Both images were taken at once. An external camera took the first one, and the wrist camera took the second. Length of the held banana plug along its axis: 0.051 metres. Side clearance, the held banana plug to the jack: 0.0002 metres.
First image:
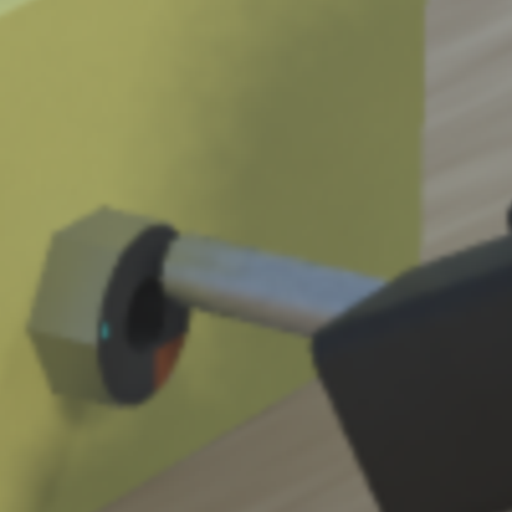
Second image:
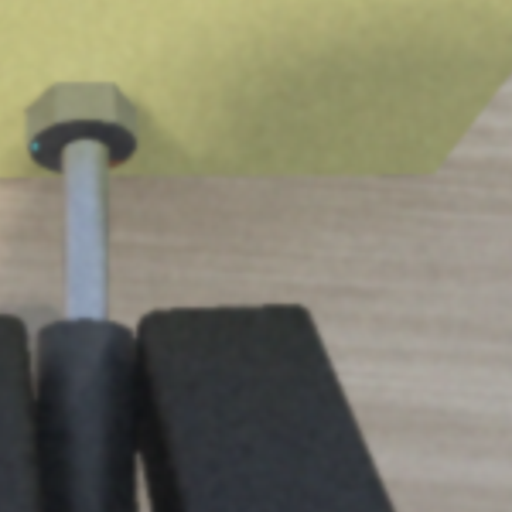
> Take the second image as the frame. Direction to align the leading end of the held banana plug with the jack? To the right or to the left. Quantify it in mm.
0.3 mm left
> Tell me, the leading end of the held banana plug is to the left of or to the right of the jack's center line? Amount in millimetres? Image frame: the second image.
0.3 mm right
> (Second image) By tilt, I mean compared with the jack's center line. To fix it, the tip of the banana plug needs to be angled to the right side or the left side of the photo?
It needs to be angled to the left side.
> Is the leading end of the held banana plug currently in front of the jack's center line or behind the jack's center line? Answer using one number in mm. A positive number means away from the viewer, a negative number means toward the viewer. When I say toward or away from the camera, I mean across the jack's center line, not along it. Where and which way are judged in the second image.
-3.2
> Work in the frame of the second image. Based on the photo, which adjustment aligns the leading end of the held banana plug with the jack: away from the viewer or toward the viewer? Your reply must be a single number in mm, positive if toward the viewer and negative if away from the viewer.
-3.2
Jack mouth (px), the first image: (145, 315)
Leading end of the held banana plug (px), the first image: (173, 266)
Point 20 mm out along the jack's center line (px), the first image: (472, 391)
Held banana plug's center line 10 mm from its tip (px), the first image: (332, 305)
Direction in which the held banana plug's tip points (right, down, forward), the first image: [-0.90, -0.25, 0.36]
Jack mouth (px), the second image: (82, 148)
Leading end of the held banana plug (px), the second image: (85, 146)
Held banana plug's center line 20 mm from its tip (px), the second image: (85, 359)
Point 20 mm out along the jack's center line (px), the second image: (91, 352)
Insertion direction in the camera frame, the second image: [0.00, -0.91, 0.42]
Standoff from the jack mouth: 1.7 mm
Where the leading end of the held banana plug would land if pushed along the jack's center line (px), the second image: (84, 129)
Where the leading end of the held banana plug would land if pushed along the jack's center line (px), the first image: (145, 259)
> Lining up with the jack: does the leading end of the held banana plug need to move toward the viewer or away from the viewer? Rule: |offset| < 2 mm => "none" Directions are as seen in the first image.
none
